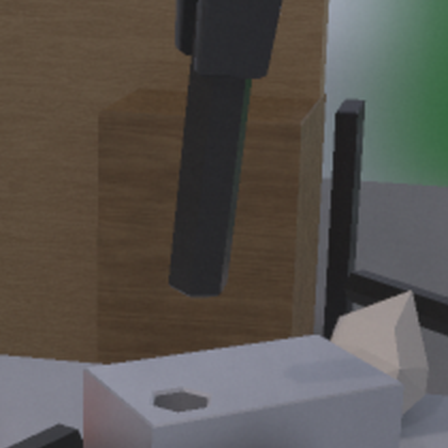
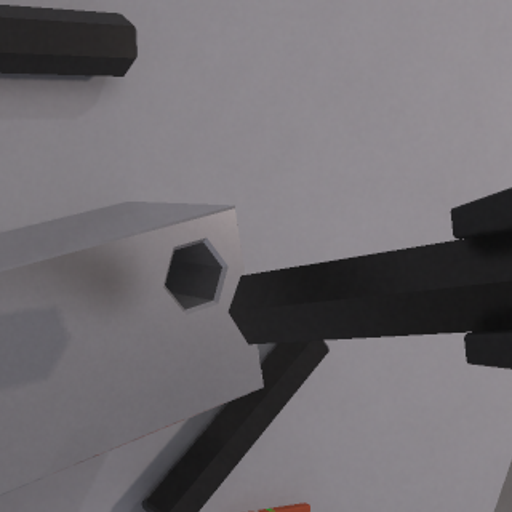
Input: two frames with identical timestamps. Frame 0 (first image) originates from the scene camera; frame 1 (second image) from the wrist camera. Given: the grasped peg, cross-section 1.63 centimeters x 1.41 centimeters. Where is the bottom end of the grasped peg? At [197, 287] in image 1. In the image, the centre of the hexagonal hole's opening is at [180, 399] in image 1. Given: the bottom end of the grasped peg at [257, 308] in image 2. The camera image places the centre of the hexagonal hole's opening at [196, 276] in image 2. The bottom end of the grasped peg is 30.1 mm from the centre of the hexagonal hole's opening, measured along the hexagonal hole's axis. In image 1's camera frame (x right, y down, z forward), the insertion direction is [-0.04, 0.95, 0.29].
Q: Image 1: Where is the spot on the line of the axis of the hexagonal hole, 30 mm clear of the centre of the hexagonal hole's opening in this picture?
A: [183, 292]
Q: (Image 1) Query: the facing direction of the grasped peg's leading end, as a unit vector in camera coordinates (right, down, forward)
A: [-0.13, 0.89, 0.44]
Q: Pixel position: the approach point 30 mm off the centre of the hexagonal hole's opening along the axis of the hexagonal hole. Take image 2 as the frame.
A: [276, 288]
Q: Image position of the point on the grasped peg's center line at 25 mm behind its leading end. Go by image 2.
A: [335, 300]
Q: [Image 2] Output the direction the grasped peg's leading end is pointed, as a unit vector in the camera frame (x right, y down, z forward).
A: [-0.56, 0.05, 0.82]
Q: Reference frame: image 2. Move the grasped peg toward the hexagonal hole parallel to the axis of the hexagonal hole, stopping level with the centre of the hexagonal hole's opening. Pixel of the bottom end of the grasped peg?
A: [178, 294]
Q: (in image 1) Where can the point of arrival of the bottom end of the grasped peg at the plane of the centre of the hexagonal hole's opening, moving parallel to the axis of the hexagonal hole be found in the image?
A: [194, 392]
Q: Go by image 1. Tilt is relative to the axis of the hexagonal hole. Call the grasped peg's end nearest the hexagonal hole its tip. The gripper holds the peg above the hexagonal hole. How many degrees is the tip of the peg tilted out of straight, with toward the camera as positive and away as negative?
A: -9°
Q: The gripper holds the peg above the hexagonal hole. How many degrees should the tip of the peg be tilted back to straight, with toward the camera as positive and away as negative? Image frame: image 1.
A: +9°
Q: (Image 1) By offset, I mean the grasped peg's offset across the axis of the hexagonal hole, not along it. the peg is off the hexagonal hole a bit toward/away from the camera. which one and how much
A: away, 5 mm
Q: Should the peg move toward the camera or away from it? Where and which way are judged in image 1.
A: toward
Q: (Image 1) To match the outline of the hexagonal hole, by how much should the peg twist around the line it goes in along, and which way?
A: Anticlockwise, 11°.
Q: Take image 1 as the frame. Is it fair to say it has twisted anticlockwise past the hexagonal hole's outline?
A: No
